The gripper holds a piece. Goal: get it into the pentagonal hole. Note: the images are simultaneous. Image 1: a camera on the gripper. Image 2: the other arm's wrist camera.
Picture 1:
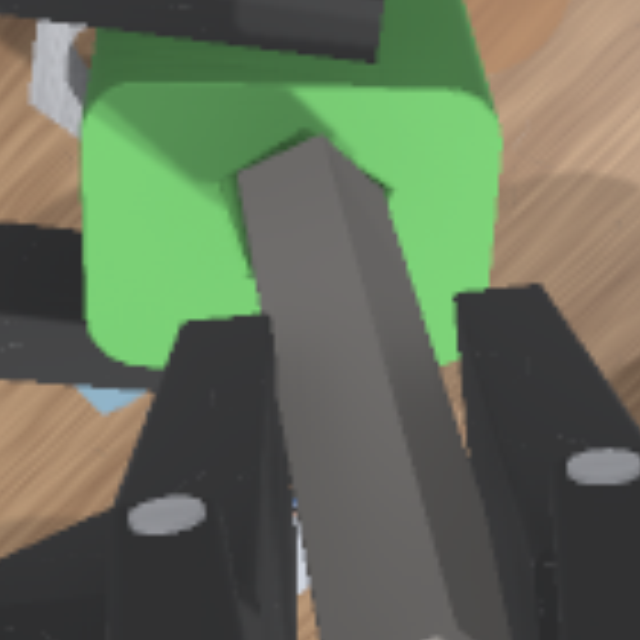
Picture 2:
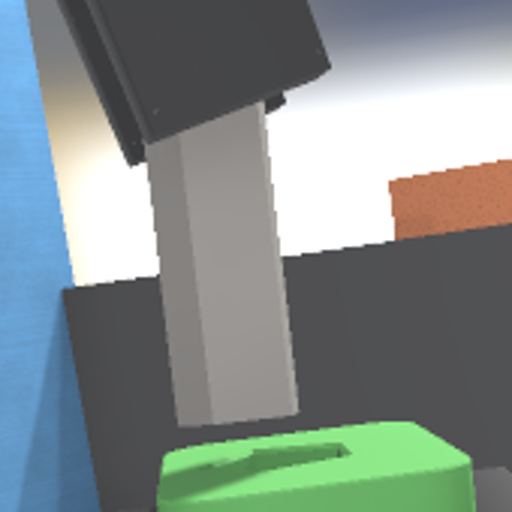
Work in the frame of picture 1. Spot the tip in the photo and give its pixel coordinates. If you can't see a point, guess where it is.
[306, 203]
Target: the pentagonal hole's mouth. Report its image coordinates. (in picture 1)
[302, 212]
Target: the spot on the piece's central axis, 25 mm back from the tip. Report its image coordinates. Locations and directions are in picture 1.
[337, 331]
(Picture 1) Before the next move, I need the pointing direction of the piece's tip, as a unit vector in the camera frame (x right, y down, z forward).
[-0.16, -0.51, 0.84]
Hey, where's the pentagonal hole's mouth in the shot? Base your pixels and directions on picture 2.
[280, 456]
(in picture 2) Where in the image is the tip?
[243, 419]
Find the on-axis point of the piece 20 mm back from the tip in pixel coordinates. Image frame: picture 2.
[224, 260]
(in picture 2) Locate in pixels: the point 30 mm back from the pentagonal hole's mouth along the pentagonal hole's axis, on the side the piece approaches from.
[250, 217]
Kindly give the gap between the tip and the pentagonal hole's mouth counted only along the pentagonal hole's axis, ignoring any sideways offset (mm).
5.3
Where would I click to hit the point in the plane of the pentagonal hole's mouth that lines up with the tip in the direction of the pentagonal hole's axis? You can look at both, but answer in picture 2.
[248, 460]
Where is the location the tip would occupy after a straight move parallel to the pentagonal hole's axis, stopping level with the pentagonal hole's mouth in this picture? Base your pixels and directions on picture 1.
[304, 179]
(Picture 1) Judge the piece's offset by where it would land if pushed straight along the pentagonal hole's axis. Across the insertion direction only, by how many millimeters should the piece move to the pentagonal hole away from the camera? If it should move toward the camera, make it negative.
+4.1 mm
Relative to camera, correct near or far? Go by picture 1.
Far
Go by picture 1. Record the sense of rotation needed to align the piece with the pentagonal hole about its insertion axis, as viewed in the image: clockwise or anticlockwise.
anticlockwise
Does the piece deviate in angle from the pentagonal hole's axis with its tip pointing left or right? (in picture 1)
left
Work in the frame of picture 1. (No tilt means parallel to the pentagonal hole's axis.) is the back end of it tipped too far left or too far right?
right
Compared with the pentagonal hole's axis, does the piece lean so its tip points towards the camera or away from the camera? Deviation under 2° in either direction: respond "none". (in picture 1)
none
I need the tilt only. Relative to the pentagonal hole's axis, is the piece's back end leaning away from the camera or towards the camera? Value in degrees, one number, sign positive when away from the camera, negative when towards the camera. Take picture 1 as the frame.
1
